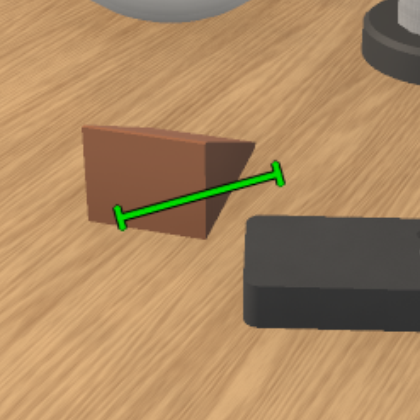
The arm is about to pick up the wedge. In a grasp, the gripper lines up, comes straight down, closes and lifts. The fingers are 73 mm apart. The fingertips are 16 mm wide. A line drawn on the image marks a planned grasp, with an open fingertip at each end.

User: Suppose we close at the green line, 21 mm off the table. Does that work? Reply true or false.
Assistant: false
